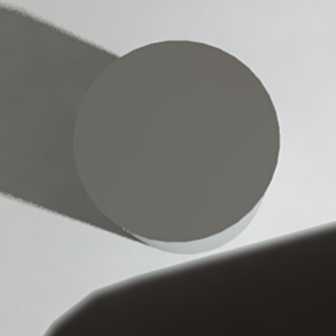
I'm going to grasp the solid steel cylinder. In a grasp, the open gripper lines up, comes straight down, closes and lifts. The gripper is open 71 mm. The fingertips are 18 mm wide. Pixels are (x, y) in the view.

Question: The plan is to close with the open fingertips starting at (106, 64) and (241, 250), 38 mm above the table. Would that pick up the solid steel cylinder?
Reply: Yes.
